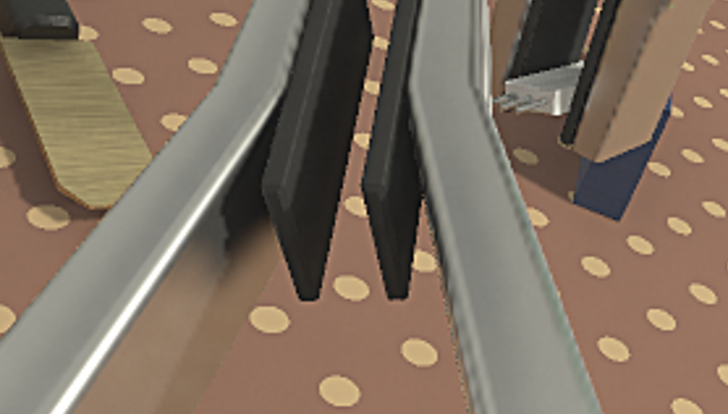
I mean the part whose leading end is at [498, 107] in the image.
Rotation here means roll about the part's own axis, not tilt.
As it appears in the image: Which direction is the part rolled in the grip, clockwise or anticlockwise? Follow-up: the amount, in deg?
16° anticlockwise
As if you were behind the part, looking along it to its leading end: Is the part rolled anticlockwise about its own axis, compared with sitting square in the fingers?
No
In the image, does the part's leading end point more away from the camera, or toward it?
Toward
